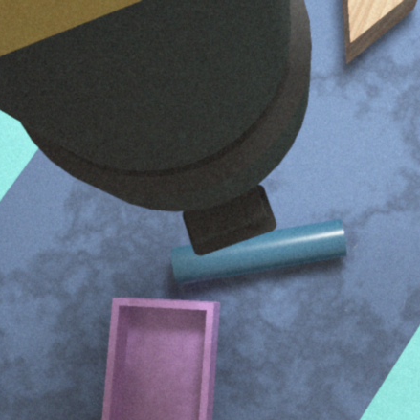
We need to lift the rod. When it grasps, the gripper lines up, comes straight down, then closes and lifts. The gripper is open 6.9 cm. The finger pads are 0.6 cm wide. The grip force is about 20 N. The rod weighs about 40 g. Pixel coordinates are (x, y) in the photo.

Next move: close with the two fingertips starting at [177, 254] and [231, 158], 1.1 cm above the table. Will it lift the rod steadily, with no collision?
No.
